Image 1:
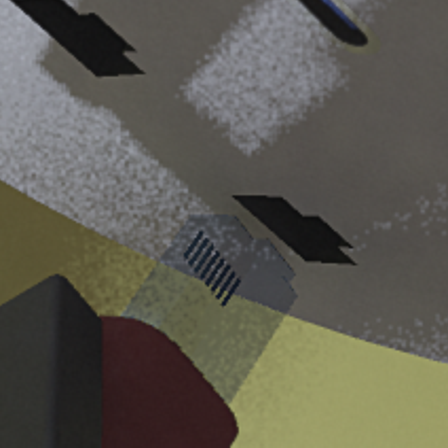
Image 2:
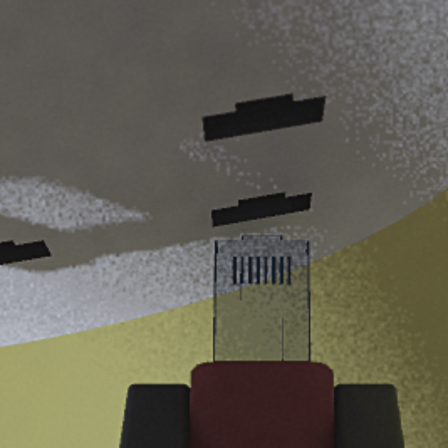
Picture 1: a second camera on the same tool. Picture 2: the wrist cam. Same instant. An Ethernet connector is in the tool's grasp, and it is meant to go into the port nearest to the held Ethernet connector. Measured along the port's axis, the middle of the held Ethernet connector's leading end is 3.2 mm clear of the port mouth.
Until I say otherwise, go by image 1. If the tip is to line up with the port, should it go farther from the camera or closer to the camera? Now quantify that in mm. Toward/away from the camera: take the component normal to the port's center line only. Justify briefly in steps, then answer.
Image 1: tip at [245, 252], port at [294, 230]
Image 2: tip at [261, 246], port at [261, 210]
Let g be the gap along the axis, d the offset away from image 1's camera, and s the offset to the right in image 1
s ≈ -3.5 mm
In image 1 it looks 4.1 mm out along the axis: 0.94 g + 0.35 d = 4.1
In image 2 it looks -0.8 mm across the axis (right is positive): 0.59 d + 0.81 s = -0.8
Solving: g = 3.1 mm, d = 3.4 mm
So: Closer, 3.4 mm
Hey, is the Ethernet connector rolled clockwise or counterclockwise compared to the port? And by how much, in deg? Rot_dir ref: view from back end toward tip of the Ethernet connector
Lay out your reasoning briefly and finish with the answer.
Across its tip, its midline runs from [213, 212] to [276, 292]
Matched to the port, that would run from [214, 212] to [276, 292]
So it's rolled about 0°
So: 0 degrees
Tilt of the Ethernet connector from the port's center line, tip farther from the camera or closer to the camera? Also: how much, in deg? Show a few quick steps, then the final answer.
If it were straight, the Ethernet connector would be seen about 71° from end-on
It's seen about 65° from end-on
Its back end leans 71 - 65 = 6° closer to the camera, so its tip points farther from the camera
So: Farther, 6 degrees
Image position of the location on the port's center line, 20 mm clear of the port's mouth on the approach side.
[212, 415]
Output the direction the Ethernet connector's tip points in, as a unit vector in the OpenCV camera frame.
[0.55, -0.63, 0.54]
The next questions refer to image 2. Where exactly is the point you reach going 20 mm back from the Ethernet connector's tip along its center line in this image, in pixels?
[261, 412]
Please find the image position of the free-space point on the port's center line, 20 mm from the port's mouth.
[292, 374]
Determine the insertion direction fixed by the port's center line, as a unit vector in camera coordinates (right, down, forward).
[-0.18, -0.88, 0.43]
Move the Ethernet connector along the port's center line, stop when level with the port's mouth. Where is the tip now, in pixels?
[257, 221]
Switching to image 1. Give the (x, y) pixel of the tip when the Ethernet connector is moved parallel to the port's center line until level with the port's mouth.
[257, 225]
